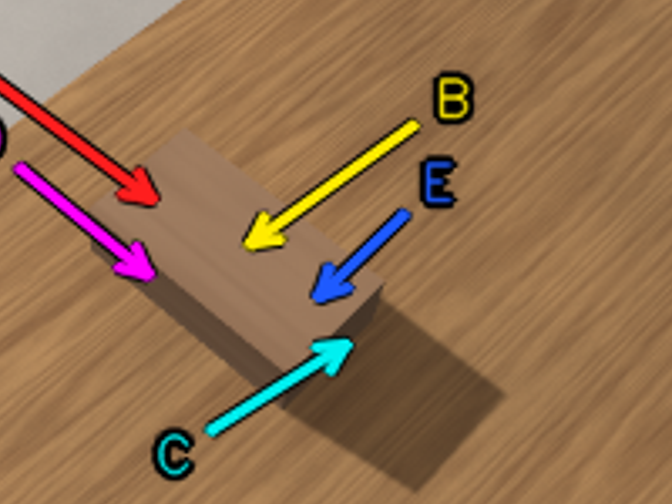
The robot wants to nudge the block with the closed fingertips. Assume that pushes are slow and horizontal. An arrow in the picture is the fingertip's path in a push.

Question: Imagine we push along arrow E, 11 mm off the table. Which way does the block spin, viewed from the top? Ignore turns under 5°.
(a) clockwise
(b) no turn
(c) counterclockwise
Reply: a
